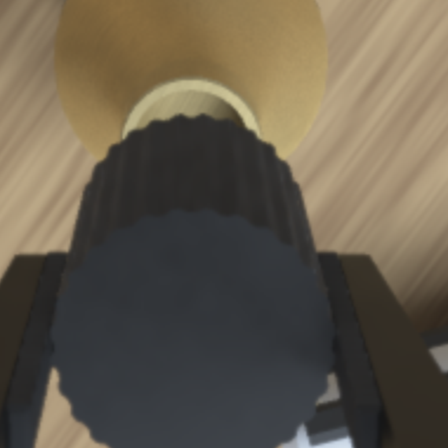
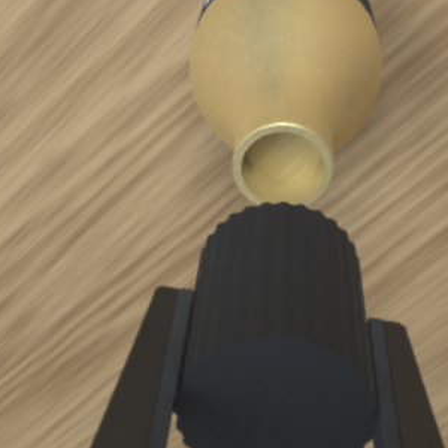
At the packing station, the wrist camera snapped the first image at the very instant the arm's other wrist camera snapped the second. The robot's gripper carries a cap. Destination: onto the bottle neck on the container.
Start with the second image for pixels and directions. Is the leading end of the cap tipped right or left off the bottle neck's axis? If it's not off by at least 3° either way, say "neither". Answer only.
neither

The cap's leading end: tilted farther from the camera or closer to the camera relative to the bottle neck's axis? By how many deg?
0°

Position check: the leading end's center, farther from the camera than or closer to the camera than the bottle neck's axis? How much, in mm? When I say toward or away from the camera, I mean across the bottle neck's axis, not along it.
farther, 1 mm

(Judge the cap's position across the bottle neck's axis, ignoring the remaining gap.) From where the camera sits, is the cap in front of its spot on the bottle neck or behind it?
behind
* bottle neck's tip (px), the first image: (191, 147)
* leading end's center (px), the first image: (192, 223)
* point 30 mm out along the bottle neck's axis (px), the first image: (191, 233)
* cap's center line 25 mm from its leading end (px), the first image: (192, 326)
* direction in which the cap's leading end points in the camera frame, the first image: [0.00, -0.15, 0.99]
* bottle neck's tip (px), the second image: (283, 169)
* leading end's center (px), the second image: (279, 270)
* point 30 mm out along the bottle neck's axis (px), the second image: (280, 269)
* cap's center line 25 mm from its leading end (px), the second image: (275, 393)
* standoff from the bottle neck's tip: 29 mm
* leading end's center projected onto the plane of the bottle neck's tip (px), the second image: (281, 173)
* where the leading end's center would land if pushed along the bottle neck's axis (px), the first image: (191, 141)
